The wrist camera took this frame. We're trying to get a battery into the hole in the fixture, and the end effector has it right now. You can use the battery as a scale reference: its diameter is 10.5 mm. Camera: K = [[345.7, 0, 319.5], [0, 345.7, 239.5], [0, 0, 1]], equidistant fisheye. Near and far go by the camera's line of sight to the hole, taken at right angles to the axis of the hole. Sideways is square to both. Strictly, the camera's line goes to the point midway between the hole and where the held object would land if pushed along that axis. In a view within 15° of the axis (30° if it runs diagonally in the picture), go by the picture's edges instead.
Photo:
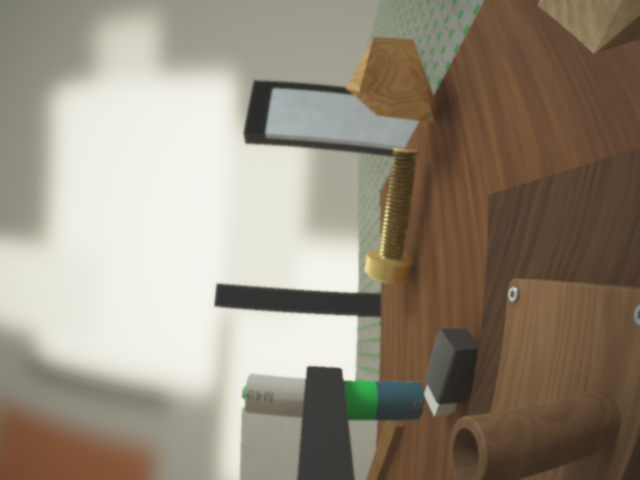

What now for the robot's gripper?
Shift the battery 14 mm down in the image and 21 mm towards the camera. Then guide it straight in.
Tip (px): [418, 400]
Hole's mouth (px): [464, 454]
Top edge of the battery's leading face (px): [418, 381]
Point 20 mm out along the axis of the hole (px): [369, 464]
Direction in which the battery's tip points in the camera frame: [1.00, 0.08, 0.03]
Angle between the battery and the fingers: 90 degrees
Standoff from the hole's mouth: 2 mm
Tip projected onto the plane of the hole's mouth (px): [424, 399]
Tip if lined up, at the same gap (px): [457, 455]
